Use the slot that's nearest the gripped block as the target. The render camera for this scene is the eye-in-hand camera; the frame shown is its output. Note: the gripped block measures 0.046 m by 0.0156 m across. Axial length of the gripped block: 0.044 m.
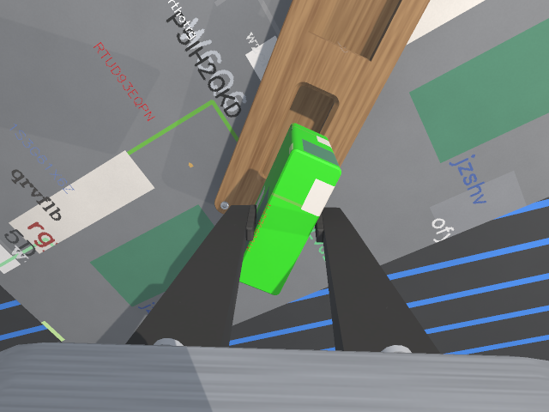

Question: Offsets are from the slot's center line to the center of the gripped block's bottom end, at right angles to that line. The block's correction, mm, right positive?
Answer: 2 mm
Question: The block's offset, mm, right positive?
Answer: -2 mm
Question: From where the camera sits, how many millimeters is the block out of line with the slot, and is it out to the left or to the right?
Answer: 2 mm, to the left
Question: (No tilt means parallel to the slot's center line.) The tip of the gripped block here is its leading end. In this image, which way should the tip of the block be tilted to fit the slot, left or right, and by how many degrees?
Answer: Right, 2.0 degrees
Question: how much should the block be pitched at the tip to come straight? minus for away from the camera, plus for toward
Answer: +7.4°
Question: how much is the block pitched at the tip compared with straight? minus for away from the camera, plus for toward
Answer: -7.4°
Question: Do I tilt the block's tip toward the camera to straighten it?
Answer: Yes.
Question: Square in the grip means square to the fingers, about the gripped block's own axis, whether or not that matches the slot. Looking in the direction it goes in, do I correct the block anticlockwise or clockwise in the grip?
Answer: anticlockwise
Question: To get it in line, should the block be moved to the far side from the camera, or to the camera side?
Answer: To the camera side, 7 mm.
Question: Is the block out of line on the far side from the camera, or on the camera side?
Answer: On the far side from the camera, 7 mm.
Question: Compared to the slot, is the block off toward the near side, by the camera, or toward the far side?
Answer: Toward the far side, 7 mm.
